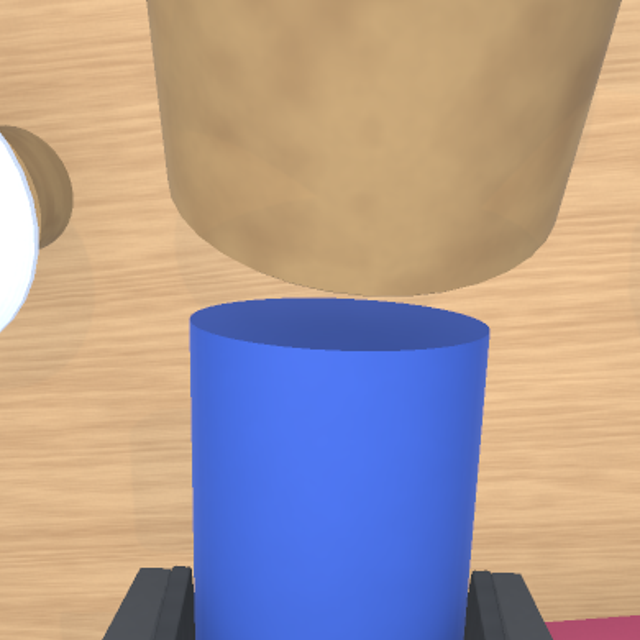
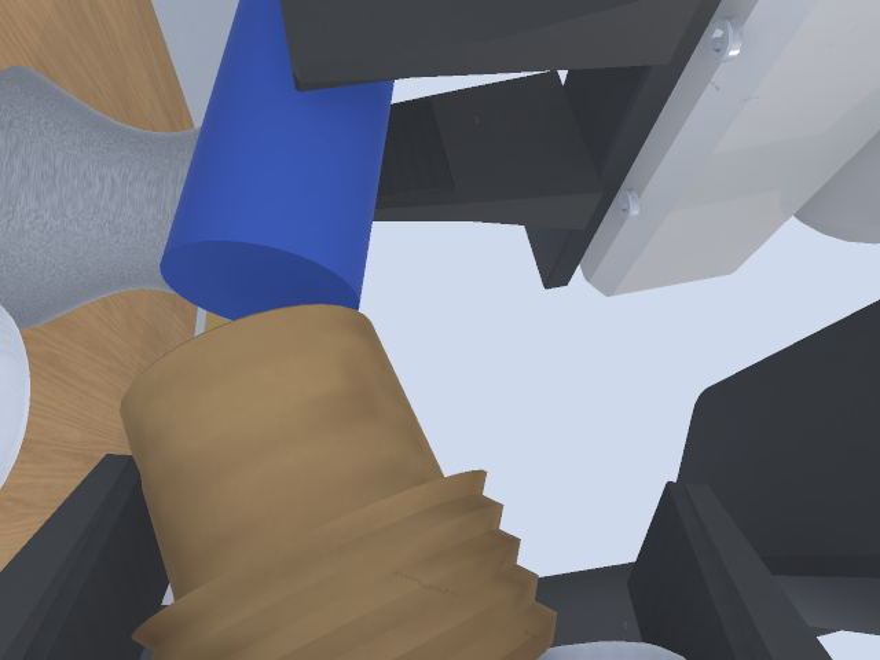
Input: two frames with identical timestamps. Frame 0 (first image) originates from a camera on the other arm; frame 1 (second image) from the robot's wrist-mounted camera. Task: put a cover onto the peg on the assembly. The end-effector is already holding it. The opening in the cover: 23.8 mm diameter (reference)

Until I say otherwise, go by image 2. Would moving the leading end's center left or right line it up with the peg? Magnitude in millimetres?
Left, 1.3 mm
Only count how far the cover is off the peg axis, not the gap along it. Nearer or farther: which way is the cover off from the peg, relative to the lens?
Nearer
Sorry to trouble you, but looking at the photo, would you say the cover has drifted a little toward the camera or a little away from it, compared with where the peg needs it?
toward
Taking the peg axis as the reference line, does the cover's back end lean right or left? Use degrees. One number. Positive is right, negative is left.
29
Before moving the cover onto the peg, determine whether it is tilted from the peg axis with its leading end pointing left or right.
Left
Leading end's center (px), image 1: (366, 177)
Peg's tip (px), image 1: (341, 319)
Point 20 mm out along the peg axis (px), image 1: (350, 49)
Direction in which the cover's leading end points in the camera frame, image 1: [-0.09, 0.69, 0.71]
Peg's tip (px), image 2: (262, 291)
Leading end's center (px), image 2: (256, 374)
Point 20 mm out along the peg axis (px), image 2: (225, 455)
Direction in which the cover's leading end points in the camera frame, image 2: [-0.43, -0.83, 0.35]
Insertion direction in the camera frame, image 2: [0.09, -0.91, 0.39]
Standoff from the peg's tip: 11.0 mm
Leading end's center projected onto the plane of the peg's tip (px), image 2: (274, 288)
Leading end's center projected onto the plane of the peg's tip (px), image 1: (360, 324)
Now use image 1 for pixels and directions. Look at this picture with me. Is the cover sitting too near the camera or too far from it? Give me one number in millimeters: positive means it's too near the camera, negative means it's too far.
+1.7 mm
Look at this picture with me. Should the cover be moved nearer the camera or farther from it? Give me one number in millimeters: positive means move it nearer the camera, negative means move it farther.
-1.7 mm
